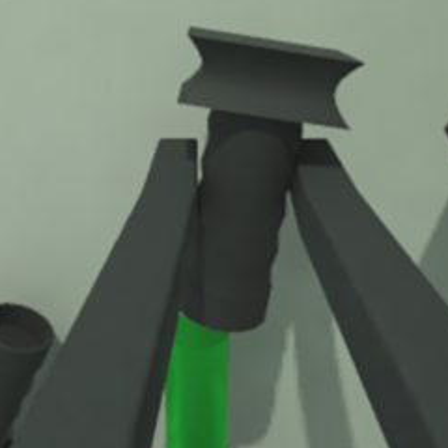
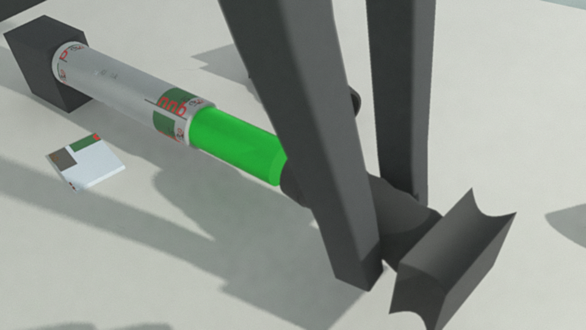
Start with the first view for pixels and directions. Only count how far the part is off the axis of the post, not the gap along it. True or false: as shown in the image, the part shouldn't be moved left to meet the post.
False
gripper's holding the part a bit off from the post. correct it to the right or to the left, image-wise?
to the left
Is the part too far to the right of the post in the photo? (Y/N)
Y
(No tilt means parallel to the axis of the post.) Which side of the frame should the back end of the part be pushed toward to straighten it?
Left
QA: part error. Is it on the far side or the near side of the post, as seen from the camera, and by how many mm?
Near side, 12 mm
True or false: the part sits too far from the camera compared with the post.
False
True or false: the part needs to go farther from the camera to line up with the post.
True
